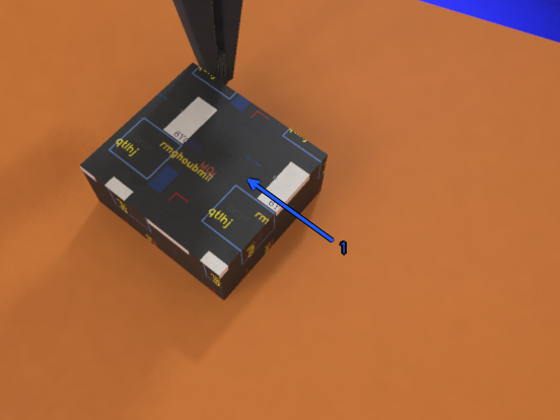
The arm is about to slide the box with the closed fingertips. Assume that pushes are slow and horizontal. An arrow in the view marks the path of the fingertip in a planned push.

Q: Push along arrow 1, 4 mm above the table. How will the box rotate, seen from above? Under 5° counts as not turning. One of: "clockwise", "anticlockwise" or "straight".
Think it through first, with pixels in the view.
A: The push goes from (331, 240) to (249, 180).
In the view, it goes mostly left.
The center of mass is at (208, 178). Projected to the push's height, it's at (210, 191).
The push's line passes above the center of mass.
Pushing left, above the center of mass, turns it counterclockwise.
Answer: anticlockwise
